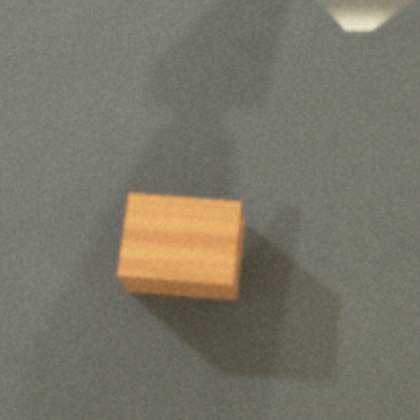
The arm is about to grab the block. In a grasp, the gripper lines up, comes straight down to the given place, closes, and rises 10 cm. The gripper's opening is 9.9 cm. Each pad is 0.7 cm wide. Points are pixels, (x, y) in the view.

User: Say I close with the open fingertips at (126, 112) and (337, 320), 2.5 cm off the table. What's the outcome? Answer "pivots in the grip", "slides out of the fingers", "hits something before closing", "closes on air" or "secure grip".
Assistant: closes on air
